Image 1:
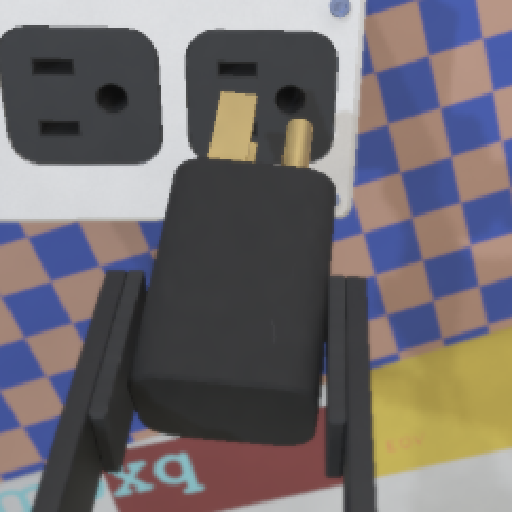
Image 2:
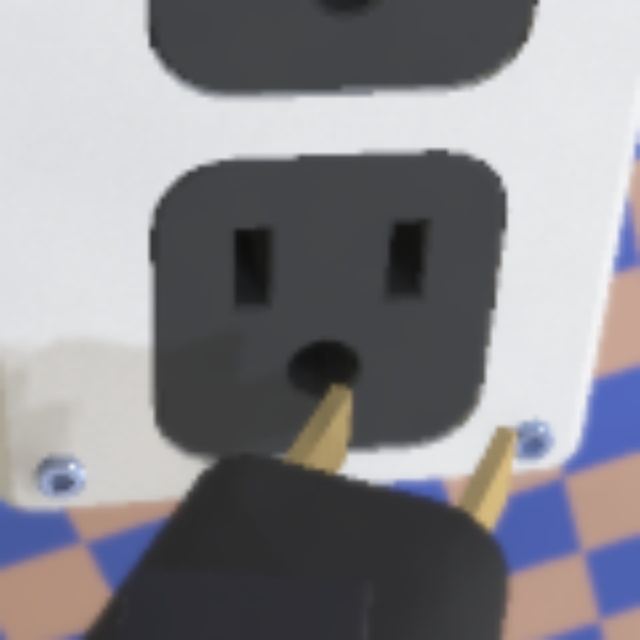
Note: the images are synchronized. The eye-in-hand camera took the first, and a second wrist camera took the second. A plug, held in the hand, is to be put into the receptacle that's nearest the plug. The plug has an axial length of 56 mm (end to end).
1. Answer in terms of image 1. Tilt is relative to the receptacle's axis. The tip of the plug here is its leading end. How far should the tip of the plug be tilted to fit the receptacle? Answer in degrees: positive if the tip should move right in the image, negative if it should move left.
-14°
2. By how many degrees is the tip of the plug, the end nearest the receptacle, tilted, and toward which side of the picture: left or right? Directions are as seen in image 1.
14° to the right
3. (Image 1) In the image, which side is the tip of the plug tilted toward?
Right
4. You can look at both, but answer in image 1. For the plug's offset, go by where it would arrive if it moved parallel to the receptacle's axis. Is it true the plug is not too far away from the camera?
Yes
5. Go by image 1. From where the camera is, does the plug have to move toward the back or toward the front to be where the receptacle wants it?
back
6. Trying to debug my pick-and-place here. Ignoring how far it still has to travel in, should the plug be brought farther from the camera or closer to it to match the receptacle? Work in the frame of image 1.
Farther
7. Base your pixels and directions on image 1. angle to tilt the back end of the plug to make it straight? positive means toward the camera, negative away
+28°
